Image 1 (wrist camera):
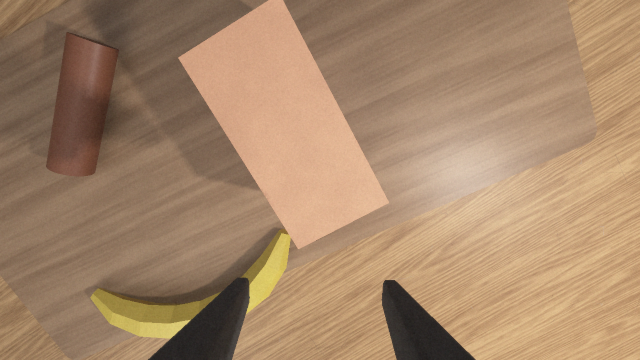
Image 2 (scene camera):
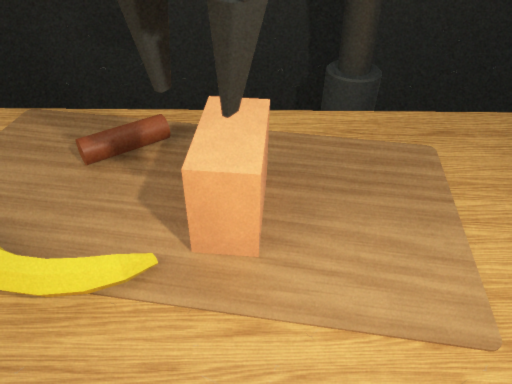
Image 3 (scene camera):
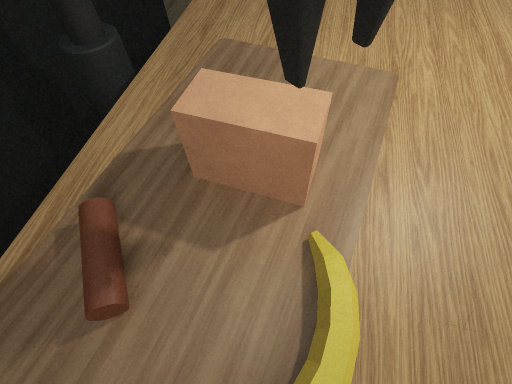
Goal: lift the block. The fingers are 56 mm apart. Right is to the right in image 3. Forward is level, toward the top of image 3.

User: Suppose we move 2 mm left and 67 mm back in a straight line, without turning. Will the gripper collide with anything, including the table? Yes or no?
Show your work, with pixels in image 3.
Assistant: Path of the gripper's tip: [329, 62] to [343, 142]
Height above the table: 152 mm to 152 mm
Nothing is in the way.
Answer: No
